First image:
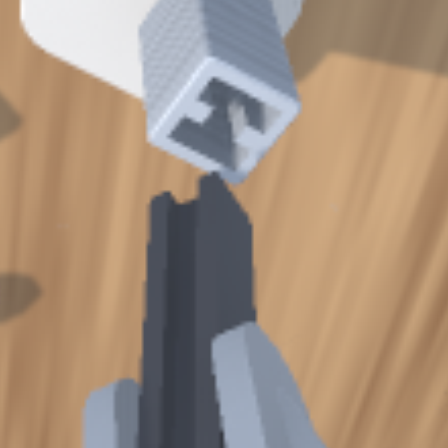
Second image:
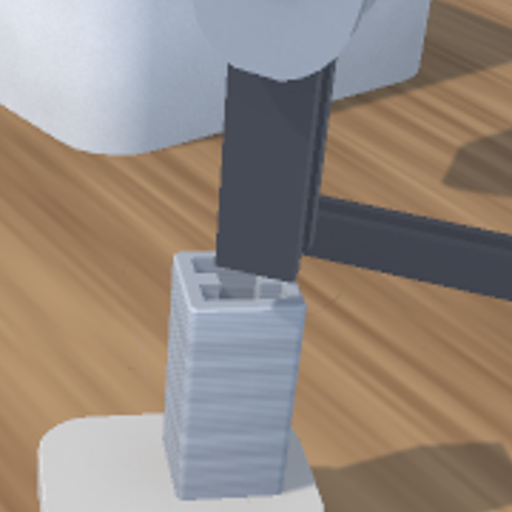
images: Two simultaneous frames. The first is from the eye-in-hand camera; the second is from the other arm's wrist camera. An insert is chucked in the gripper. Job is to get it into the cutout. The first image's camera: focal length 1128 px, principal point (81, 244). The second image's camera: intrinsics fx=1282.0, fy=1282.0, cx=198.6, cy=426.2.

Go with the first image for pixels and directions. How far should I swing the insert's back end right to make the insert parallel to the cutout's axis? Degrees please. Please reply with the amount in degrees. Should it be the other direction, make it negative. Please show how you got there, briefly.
Tip at (200, 208)
30 mm back along its center line: (200, 385)
If it were straight, that would be at (223, 373)
The difference has a component of 24.9 px left
At about 9.14 px/mm, that's 24.9 / 9.14 = 2.7 mm
Its back end leans asin(2.7 / 30) = 5° that way, so its tip points right
=> 5

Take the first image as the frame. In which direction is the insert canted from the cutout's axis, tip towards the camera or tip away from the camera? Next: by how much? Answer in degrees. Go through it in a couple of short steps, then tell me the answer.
If it were straight, the insert would be seen about 37° from end-on
It's seen about 41° from end-on
Its back end leans 41 - 37 = 4° away from the camera, so its tip points towards the camera
=> 4° towards

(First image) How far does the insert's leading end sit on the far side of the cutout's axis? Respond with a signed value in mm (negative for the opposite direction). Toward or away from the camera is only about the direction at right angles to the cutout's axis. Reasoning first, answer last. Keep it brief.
The first image: tip at (200, 208), cutout at (224, 125)
The second image: tip at (265, 254), cutout at (238, 277)
Let g be the gap along the axis, d the offset away from the first image's camera, and s the offset to the right in the first image
s ≈ -4.7 mm
In the first image it looks 10.0 mm out along the axis: 0.55 g + 0.83 d + 0.02 s = 10.0
In the second image it looks 3.1 mm out along the axis: 0.87 g - 0.28 d + 0.4 s = 3.1
Solving: g = 7.9 mm, d = 6.9 mm
=> 6.9

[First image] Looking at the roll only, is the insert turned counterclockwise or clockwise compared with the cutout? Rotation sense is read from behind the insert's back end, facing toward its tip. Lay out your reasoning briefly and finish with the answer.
Across its tip, its midline runs from (168, 221) to (234, 194)
Matched to the cutout, that would run from (180, 231) to (222, 184)
So it's rolled about 27° clockwise
=> clockwise

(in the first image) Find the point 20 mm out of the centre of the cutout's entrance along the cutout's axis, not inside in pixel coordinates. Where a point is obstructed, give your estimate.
(241, 217)

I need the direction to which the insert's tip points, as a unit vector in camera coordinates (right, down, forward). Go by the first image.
[0.08, -0.68, 0.73]

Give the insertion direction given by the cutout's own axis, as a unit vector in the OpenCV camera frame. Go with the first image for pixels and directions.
[0.00, -0.63, 0.78]

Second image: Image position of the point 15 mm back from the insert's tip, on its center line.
(275, 143)

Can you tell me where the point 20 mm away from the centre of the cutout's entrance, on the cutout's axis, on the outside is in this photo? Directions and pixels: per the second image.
(252, 132)

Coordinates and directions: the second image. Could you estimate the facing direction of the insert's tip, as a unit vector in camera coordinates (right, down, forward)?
[-0.04, 0.74, 0.67]

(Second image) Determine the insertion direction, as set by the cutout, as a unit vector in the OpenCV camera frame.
[-0.06, 0.80, 0.59]

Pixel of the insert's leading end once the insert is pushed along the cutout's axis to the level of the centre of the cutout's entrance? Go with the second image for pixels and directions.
(259, 310)

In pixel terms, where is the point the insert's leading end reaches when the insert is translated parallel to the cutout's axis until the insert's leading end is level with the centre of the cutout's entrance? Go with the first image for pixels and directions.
(195, 172)
